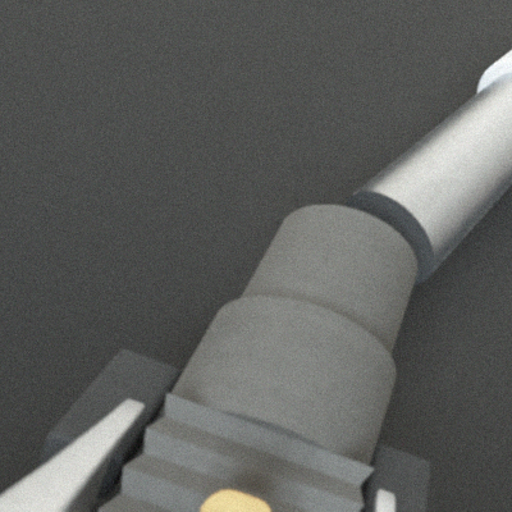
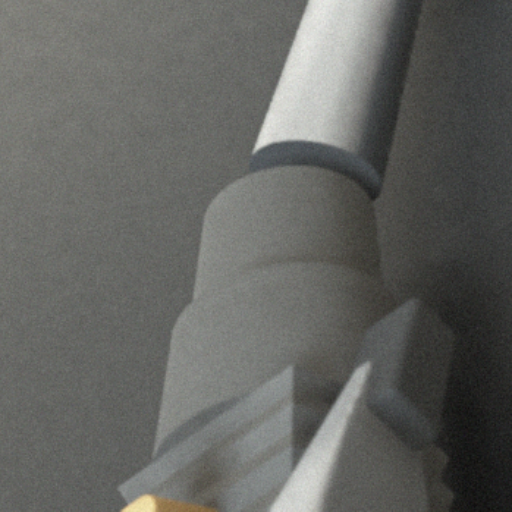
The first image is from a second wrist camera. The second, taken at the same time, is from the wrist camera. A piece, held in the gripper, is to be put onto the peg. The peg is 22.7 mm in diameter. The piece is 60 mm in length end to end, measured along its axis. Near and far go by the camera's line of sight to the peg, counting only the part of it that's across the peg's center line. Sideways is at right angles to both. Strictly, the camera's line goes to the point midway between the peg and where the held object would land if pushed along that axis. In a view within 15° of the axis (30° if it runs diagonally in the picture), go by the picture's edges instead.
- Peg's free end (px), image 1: (387, 239)
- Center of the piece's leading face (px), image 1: (349, 252)
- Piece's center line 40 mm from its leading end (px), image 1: (254, 469)
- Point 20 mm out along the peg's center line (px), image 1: (318, 304)
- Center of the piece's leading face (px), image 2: (292, 223)
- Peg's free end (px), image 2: (316, 178)
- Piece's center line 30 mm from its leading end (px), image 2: (290, 388)
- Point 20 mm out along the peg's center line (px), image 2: (284, 287)
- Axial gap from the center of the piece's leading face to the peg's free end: 8 mm
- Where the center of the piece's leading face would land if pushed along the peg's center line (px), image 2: (304, 183)
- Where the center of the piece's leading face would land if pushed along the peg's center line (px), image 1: (374, 229)
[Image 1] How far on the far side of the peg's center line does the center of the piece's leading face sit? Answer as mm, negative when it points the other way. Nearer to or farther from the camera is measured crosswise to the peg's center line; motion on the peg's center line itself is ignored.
1
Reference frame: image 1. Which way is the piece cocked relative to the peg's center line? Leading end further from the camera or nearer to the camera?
Further
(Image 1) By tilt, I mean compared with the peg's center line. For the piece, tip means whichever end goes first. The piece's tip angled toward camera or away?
away
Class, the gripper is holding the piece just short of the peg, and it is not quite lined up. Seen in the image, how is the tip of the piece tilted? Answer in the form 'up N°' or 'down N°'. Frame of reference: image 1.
up 20°
